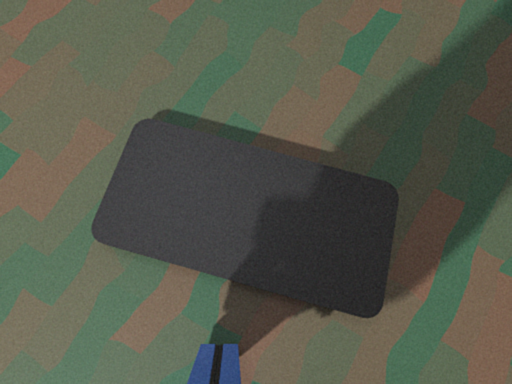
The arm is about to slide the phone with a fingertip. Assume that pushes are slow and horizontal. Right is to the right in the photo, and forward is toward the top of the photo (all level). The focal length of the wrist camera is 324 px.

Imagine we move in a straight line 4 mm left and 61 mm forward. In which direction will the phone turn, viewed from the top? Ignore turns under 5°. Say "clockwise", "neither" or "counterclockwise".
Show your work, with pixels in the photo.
The push goes from [219, 353] to [215, 220].
In the photo, it goes mostly up.
The center of mass is at [249, 212].
The push's line passes left of the center of mass.
Pushing up, left of the center of mass, turns it clockwise.
Answer: clockwise

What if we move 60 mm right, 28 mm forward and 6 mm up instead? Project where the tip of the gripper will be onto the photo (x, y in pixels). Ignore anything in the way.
[349, 289]
